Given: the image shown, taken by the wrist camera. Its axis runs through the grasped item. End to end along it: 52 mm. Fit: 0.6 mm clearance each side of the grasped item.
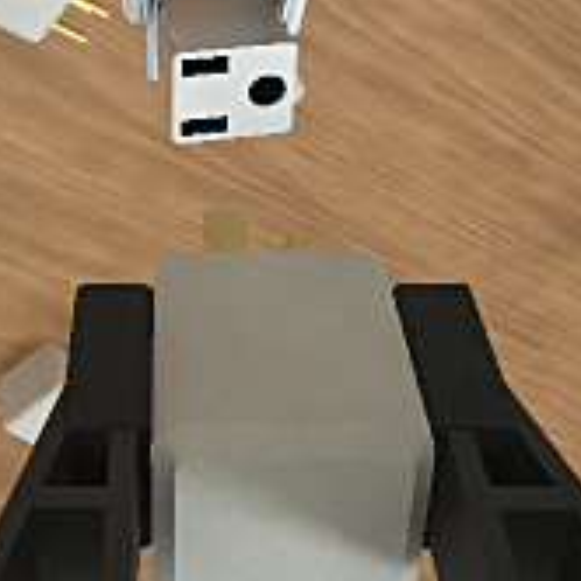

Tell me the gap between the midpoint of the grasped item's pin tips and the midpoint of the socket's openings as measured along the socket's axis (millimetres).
31.5 mm
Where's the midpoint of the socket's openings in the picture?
(234, 94)
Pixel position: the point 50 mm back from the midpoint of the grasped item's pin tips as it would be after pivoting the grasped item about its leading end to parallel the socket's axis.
(358, 545)
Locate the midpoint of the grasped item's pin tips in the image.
(257, 246)
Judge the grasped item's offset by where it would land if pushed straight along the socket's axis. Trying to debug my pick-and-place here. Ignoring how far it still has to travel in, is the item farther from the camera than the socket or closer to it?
Farther
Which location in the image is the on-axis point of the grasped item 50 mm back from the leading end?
(289, 521)
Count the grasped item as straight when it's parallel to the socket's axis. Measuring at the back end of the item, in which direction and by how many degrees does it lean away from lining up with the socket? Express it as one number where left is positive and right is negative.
+7°
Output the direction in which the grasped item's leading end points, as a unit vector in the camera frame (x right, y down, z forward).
[0.02, -0.46, 0.89]
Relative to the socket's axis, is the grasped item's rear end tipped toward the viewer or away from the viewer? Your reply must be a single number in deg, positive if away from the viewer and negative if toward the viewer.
-9
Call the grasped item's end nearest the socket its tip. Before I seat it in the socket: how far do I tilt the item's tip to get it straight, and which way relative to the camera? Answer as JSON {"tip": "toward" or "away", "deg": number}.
{"tip": "toward", "deg": 9}
